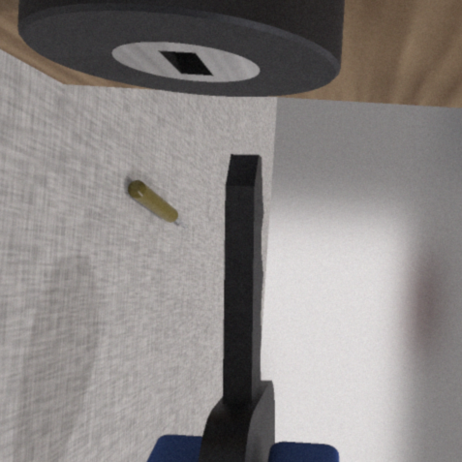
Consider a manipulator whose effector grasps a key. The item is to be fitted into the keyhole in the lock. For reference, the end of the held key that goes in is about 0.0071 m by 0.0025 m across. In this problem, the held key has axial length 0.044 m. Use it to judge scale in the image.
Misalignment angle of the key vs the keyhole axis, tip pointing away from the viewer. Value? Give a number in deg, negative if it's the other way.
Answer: 1
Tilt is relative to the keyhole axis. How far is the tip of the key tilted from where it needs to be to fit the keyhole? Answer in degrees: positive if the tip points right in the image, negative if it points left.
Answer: -2°
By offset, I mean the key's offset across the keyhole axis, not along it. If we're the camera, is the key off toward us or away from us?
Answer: toward us
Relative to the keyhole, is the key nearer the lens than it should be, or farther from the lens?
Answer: Nearer
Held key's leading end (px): [246, 156]
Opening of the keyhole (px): [187, 63]
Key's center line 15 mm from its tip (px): [244, 323]
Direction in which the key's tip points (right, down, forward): [0.02, -1.00, -0.02]
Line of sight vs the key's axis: 83 deg
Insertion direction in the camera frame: [0.06, -1.00, -0.03]
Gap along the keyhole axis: 8.3 mm
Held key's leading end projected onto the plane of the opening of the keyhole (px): [251, 62]
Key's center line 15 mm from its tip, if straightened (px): [237, 322]
